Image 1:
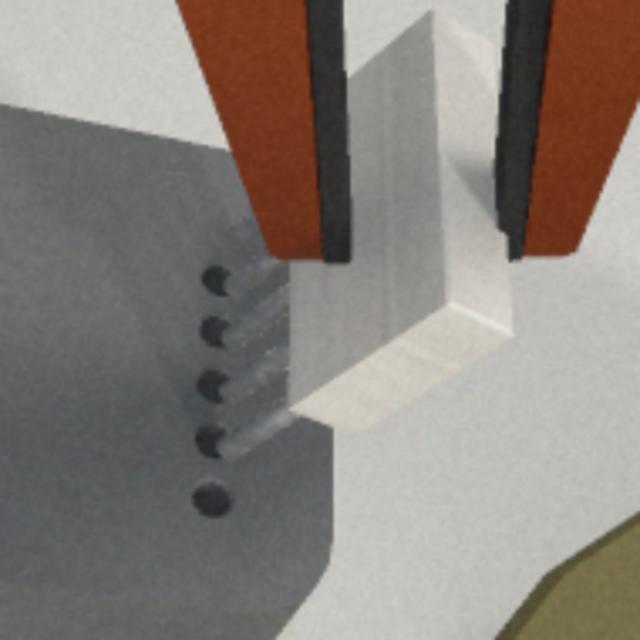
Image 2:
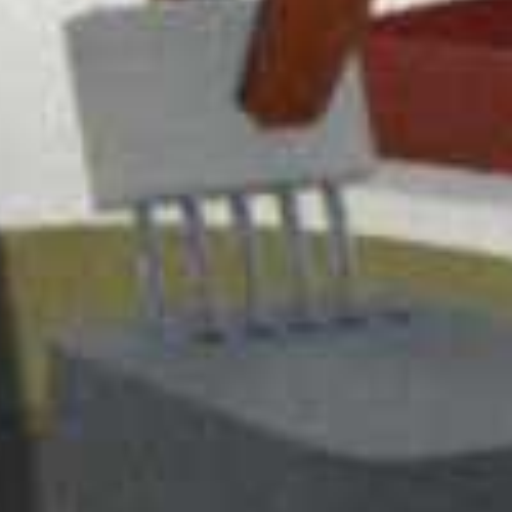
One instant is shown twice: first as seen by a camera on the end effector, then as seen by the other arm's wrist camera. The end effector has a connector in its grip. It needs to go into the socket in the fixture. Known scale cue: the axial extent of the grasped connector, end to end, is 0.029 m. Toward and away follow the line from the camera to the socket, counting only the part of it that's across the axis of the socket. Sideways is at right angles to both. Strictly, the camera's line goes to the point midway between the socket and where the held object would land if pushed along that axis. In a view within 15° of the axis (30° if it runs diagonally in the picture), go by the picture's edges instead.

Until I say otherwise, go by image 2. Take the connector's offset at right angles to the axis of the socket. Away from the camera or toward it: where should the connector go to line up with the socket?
Away from it

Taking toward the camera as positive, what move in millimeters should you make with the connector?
-2 mm

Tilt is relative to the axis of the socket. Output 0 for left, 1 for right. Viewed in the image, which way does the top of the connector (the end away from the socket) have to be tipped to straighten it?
1

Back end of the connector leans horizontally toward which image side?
Left

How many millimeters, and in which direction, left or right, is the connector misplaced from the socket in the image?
4 mm, left

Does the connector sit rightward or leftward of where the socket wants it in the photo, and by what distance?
Leftward, 4 mm

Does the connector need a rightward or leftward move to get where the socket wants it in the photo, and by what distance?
Rightward, 4 mm

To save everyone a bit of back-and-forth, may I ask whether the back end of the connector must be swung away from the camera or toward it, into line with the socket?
Toward

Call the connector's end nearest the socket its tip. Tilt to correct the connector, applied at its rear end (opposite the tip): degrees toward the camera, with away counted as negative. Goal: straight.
17°
